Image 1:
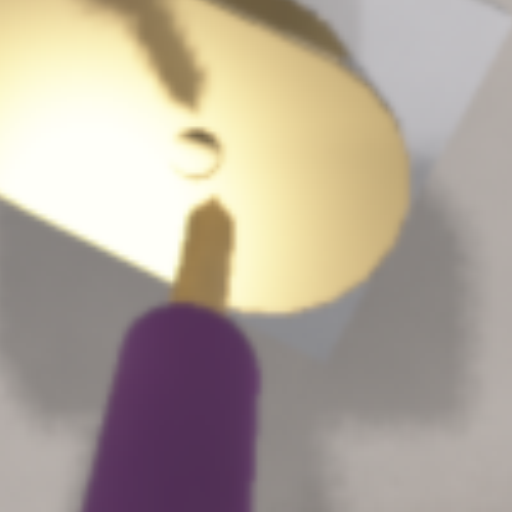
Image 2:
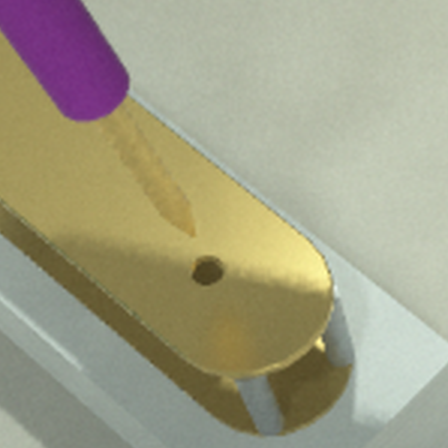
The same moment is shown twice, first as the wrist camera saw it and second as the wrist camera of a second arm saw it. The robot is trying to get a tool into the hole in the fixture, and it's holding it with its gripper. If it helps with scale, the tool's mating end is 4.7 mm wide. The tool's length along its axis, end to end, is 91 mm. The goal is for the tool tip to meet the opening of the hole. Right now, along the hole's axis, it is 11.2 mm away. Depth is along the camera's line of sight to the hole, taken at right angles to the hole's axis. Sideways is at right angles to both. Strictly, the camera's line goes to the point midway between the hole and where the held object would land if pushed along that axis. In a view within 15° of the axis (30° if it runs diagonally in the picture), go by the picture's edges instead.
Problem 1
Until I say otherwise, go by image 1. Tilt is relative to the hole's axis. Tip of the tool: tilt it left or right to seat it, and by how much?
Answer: Left by 9.4°

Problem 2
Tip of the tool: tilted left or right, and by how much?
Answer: Right by 9.4°
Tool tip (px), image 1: [214, 197]
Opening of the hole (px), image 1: [195, 154]
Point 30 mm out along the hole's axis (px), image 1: [234, 279]
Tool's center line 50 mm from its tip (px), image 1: [172, 475]
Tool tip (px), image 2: [194, 235]
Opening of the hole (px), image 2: [207, 270]
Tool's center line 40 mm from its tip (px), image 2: [76, 65]
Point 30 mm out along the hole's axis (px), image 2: [160, 164]
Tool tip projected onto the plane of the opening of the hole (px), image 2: [210, 272]
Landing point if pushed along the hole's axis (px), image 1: [201, 156]

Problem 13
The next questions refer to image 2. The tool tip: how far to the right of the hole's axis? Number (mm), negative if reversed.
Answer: +0.3
